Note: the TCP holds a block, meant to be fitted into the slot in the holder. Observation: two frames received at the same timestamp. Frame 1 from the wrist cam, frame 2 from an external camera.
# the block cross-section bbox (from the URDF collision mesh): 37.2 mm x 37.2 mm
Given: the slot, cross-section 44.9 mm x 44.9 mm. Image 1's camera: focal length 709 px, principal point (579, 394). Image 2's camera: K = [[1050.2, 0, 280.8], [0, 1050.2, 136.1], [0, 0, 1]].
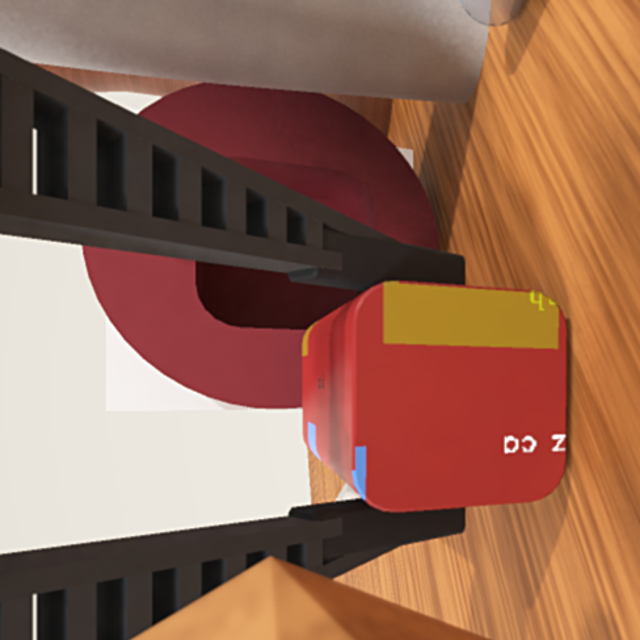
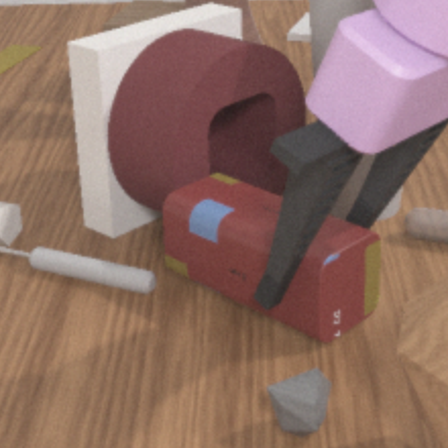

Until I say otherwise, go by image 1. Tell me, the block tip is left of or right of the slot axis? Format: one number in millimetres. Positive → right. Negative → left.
21.1
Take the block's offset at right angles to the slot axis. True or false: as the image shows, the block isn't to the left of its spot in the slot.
True
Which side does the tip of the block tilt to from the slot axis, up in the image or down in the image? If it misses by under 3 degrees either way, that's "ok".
ok
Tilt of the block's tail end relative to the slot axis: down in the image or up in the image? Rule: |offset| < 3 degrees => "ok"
ok
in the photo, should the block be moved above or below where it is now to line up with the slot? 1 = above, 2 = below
1
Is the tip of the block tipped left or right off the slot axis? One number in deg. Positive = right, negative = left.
-0.9
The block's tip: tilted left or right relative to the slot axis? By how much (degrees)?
Left, 0.9 degrees
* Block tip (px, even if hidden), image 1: (373, 388)
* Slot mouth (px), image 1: (289, 246)
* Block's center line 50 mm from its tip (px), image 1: (416, 392)
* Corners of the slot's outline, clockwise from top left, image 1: (195, 151), (375, 174), (374, 332), (195, 326)
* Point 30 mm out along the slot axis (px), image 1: (297, 222)
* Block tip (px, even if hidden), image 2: (195, 221)
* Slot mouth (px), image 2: (244, 146)
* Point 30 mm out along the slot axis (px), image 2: (294, 162)
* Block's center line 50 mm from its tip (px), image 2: (281, 257)
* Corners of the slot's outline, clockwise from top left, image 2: (207, 113), (275, 87), (277, 176), (211, 207)
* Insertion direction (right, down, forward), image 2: [-0.75, -0.23, 0.62]
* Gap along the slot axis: 6.3 mm
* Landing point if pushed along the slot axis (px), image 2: (185, 217)
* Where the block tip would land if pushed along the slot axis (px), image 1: (370, 388)
